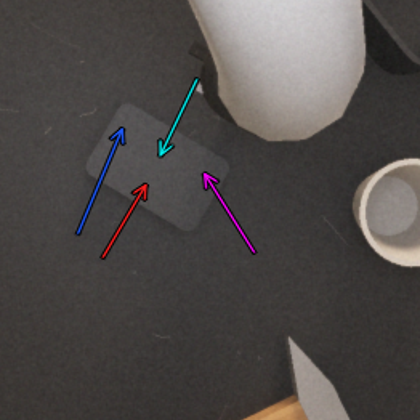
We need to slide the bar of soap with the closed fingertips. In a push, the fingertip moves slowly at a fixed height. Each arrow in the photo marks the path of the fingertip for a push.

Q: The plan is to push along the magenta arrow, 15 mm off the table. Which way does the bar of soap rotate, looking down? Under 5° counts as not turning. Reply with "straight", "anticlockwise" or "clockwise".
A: anticlockwise
